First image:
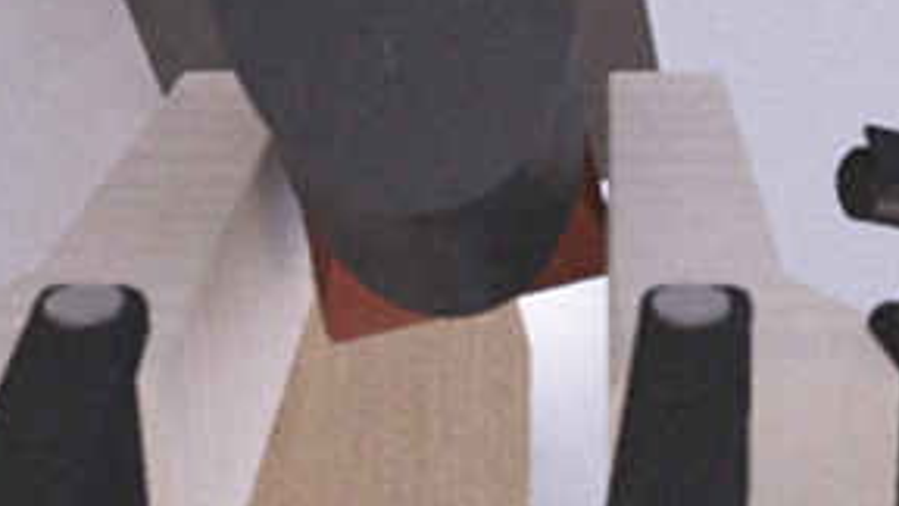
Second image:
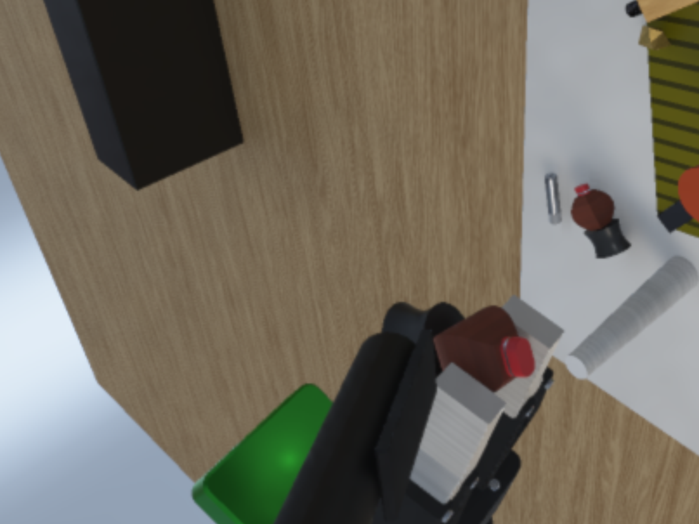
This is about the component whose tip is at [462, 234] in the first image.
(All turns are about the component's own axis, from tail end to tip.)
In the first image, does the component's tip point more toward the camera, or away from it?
Away
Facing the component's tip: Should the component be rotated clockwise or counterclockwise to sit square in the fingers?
Counterclockwise
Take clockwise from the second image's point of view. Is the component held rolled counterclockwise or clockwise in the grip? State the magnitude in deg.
14 degrees clockwise
